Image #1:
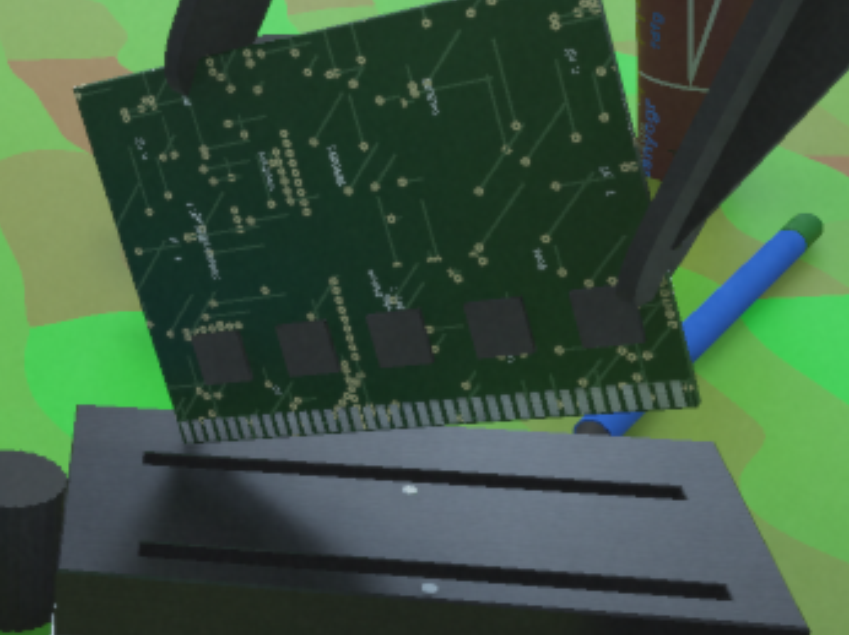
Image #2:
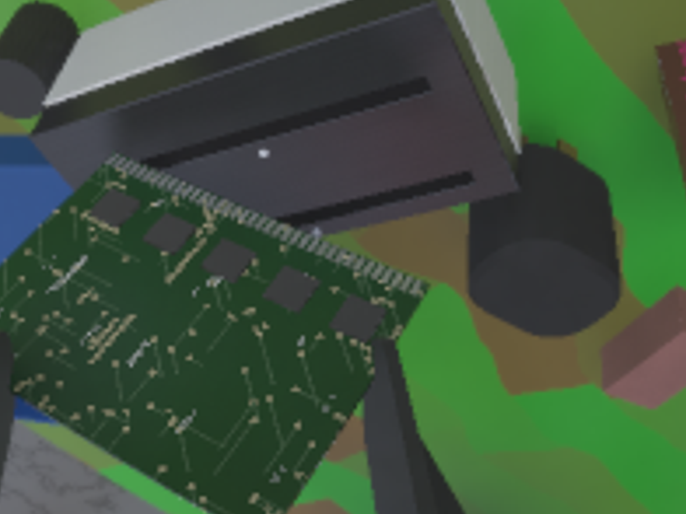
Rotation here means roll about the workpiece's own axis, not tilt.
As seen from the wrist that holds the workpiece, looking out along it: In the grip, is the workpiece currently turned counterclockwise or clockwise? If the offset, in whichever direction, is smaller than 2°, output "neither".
Counterclockwise
